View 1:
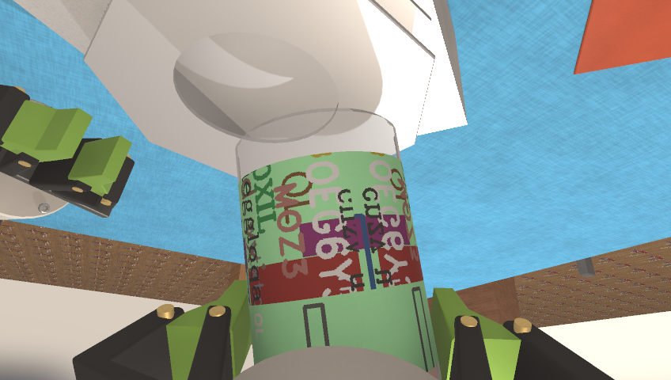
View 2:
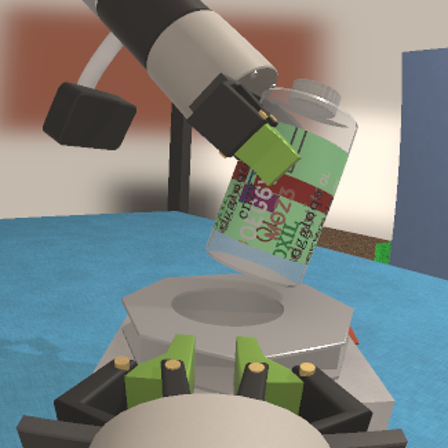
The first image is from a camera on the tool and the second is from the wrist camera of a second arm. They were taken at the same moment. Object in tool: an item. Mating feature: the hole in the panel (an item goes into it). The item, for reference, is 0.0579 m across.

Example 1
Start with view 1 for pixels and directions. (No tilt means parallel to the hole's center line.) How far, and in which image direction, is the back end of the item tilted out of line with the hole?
13° to the right
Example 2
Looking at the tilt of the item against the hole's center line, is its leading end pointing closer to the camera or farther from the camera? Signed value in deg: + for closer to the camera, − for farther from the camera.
13
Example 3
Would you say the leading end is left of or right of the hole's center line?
right
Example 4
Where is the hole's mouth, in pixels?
(257, 97)
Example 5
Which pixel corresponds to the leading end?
(315, 140)
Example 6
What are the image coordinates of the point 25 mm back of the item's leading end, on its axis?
(325, 207)
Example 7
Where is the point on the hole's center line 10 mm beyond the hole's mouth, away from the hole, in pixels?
(254, 118)
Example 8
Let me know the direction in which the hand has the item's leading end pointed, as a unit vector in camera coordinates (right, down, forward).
[-0.14, -0.97, 0.22]
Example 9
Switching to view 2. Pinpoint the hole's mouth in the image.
(227, 304)
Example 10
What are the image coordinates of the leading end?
(251, 268)
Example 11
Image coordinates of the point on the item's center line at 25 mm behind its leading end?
(267, 227)
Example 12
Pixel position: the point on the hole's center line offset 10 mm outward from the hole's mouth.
(228, 286)
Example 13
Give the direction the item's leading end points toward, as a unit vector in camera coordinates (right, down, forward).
[-0.34, 0.93, 0.13]
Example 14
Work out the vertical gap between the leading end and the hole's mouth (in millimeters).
15.8
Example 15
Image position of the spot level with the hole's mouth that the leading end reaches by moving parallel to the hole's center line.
(250, 294)
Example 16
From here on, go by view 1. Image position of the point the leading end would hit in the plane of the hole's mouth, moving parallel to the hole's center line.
(318, 106)
